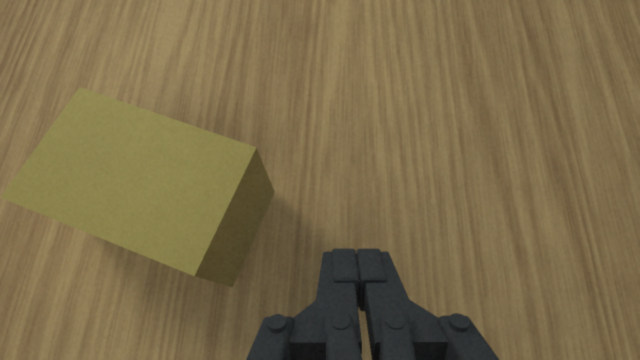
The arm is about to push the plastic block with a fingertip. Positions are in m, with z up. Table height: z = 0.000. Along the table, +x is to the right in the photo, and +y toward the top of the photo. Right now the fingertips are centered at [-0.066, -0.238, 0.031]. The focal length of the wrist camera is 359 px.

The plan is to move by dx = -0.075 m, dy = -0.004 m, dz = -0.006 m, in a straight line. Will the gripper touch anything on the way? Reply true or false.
true

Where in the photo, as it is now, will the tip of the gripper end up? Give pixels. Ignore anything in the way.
[134, 278]

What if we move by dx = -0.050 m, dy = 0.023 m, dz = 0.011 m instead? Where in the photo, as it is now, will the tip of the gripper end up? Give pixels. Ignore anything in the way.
[200, 186]
